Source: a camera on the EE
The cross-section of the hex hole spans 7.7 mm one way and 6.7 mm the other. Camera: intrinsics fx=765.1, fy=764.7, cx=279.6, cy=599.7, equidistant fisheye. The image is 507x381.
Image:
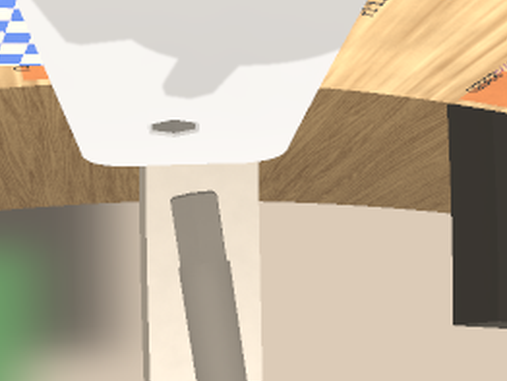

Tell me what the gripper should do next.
Swing the gripped screwdriver's back end 7° left and 7° towards the camera, pivoting on its tip. Turn it 7° clockwise, as seen from its back end. Shift the gripped screwdriver 2.8 mm left and 11.3 mm away from the camera. Then slide it straight in.
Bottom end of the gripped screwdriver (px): [193, 194]
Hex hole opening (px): [173, 128]
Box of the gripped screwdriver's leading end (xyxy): [173, 190, 213, 198]
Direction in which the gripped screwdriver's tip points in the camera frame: [-0.13, -0.90, -0.42]
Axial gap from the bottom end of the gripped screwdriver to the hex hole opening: 13.8 mm
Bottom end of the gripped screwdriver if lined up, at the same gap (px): [174, 212]
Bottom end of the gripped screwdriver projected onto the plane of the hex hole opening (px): [192, 103]
